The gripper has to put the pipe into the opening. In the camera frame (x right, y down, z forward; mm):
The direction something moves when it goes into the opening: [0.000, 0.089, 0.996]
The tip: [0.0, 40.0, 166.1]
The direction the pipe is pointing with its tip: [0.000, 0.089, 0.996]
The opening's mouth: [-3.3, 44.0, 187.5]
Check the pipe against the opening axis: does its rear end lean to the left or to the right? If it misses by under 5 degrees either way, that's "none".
none
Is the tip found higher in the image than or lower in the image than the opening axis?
Higher
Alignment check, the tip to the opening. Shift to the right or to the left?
Left
